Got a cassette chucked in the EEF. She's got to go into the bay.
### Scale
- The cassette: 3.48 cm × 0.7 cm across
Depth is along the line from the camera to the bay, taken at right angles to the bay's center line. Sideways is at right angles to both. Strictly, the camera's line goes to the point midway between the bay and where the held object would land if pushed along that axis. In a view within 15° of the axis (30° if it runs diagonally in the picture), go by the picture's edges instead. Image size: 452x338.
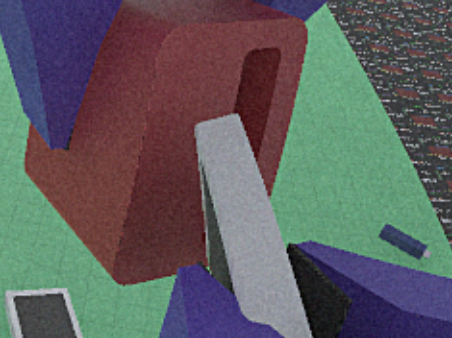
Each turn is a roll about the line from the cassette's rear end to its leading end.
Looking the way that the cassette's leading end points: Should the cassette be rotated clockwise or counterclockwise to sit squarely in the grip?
clockwise
